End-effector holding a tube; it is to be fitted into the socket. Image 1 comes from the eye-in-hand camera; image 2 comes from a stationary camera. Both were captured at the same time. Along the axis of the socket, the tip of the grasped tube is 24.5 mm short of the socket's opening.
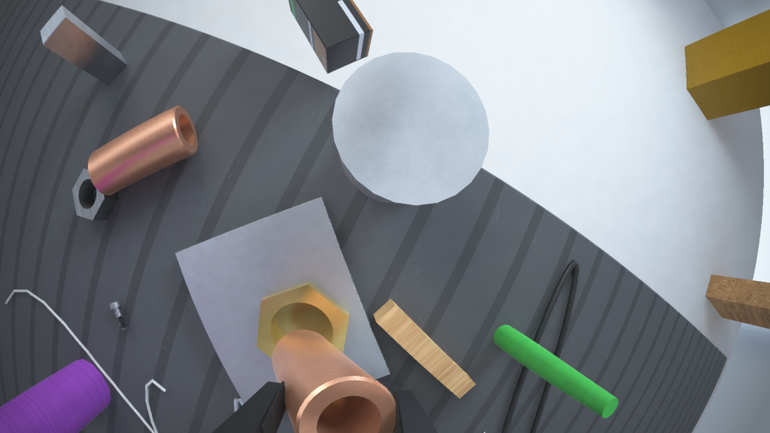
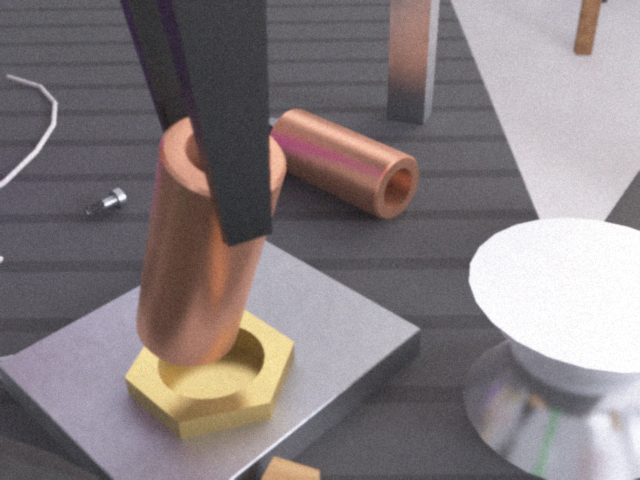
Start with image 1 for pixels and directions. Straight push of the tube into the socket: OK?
Not yet. Tilt the tube's tail end 13° left and 14° away from the camera, pivoting on its tip. Move the tube 6 mm left and 7 mm towards the camera. Then push it straight in.
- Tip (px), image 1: [303, 359]
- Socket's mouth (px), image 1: [301, 333]
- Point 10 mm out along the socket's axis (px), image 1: [299, 338]
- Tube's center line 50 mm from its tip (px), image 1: [324, 390]
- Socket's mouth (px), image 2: [211, 359]
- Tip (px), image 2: [187, 323]
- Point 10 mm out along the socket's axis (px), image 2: [208, 340]
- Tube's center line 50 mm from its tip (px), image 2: [207, 232]
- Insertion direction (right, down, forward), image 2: [0.02, 0.82, 0.57]
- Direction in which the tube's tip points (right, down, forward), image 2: [-0.25, 0.67, 0.70]
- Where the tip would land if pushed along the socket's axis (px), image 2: [194, 371]
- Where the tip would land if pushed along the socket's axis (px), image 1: [307, 344]
